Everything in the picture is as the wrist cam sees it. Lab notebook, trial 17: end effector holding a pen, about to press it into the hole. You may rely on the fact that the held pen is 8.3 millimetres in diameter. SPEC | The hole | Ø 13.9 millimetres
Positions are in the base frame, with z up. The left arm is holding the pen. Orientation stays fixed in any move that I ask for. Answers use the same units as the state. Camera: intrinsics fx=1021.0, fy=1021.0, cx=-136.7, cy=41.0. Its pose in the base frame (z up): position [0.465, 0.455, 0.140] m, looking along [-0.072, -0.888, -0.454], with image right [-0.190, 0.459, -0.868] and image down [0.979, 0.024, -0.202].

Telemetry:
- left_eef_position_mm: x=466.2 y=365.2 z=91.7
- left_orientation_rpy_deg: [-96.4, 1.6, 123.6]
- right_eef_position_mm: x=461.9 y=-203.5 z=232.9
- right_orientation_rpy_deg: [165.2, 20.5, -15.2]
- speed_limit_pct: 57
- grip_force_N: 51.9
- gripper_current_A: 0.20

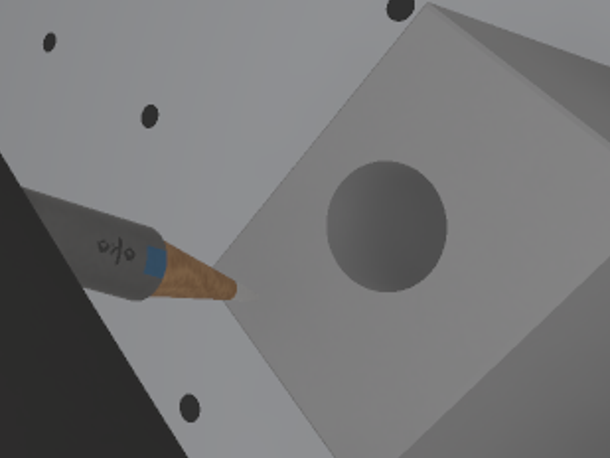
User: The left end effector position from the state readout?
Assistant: x=466.2 y=365.2 z=91.7

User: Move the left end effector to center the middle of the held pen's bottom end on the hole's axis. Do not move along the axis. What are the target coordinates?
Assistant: x=455.1 y=378.8 z=91.7

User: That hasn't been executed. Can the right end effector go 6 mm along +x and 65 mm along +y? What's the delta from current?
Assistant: x=6.0 y=65.0 z=0.0
